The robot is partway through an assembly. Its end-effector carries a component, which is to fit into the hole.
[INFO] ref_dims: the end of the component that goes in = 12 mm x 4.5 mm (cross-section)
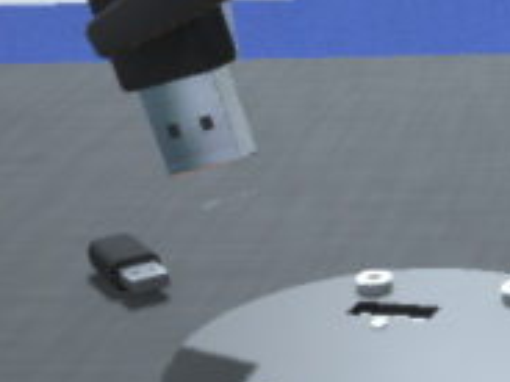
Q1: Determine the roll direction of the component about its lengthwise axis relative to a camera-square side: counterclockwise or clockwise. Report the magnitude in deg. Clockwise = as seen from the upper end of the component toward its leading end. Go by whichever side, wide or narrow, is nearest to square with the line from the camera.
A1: clockwise, 33°

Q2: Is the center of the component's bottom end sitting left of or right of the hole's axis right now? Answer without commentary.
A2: left

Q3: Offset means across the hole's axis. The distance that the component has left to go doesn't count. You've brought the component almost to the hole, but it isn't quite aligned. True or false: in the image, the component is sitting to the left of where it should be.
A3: True

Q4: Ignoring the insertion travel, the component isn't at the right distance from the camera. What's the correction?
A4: Bring it closer to the camera.

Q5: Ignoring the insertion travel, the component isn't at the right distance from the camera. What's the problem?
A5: It's too far from the camera.

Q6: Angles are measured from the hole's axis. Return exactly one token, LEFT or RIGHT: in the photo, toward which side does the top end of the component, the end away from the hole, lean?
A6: LEFT

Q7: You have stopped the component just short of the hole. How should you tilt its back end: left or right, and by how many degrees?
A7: Right, 11°

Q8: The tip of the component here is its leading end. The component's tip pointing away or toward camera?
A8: toward

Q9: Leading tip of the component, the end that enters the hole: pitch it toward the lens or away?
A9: Away
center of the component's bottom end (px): (213, 165)
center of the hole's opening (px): (393, 310)
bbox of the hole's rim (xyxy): [344, 300, 441, 320]
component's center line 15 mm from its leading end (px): (172, 53)
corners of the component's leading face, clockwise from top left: (169, 178), (185, 169), (258, 152), (242, 160)
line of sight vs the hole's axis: 68°
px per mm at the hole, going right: 7.3
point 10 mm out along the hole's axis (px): (384, 240)
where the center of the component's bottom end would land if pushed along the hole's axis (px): (235, 293)
